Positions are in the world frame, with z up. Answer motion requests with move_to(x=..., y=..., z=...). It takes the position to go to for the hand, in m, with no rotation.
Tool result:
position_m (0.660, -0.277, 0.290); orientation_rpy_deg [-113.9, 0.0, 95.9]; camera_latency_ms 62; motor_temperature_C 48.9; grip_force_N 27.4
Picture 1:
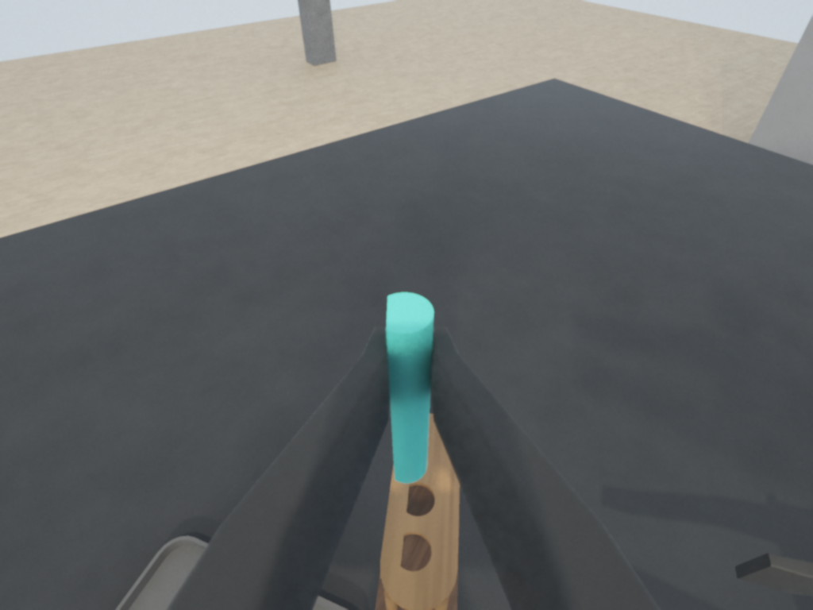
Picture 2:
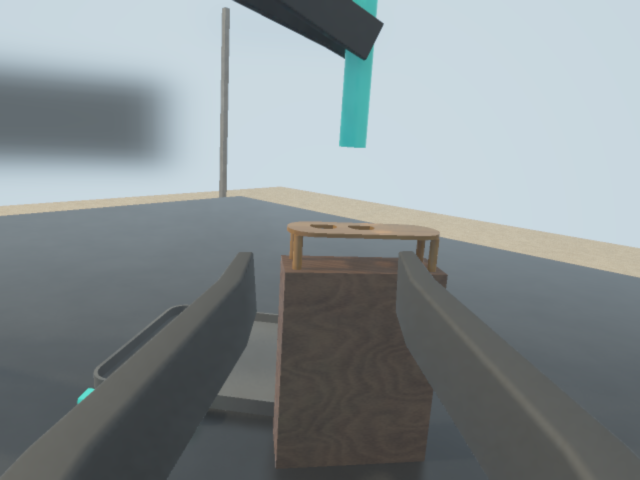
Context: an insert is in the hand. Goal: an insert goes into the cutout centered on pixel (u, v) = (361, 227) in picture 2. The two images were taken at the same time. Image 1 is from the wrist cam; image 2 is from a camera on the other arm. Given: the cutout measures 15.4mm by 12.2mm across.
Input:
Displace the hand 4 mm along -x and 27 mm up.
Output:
move_to(x=0.656, y=-0.277, z=0.317)
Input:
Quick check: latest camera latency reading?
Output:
62 ms
